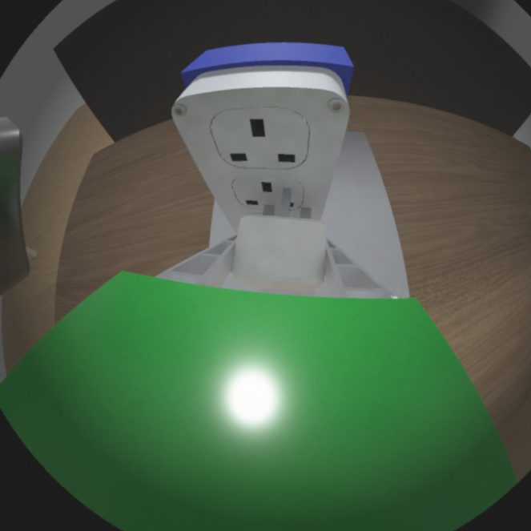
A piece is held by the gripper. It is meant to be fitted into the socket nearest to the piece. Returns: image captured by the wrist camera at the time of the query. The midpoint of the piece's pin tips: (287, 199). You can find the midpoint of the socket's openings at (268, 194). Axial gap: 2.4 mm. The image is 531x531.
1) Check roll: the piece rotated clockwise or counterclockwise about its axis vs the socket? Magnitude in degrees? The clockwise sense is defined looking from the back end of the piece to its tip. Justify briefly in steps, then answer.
Across its tip, its midline runs from (262, 197) to (312, 201)
Matched to the socket, that would run from (262, 197) to (312, 201)
So it's rolled about 0°
So: 0 degrees
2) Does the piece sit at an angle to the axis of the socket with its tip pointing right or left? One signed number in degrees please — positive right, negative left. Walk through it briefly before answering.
Tip at (287, 199)
30 mm back along its center line: (281, 250)
If it were straight, that would be at (282, 249)
The difference has a component of 1.0 px left
At about 1.98 px/mm, that's 1.0 / 1.98 = 0.5 mm
Its back end leans asin(0.5 / 30) = 1° that way, so its tip points right
So: 1
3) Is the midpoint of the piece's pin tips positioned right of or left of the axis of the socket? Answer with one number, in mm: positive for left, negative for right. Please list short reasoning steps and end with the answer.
Tip at (287, 199), socket at (268, 194)
Gap along the axis ≈ 2.4 mm
Pushed straight in, it lands at (287, 195)
Its miss has a component of 19.8 px right
Scale that way ≈ 1.76 px/mm
Offset = 19.8 / 1.76 = 11.2 mm
So: -11.2
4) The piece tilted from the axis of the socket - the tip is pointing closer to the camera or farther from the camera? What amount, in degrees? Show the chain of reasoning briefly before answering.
If it were straight, the piece would be seen about 57° from end-on
It's seen about 59° from end-on
Its back end leans 59 - 57 = 2° farther from the camera, so its tip points closer to the camera
So: Closer, 2 degrees
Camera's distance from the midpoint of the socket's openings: 11.9 cm
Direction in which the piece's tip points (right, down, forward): [0.10, -0.94, 0.33]
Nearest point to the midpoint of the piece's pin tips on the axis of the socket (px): (267, 198)
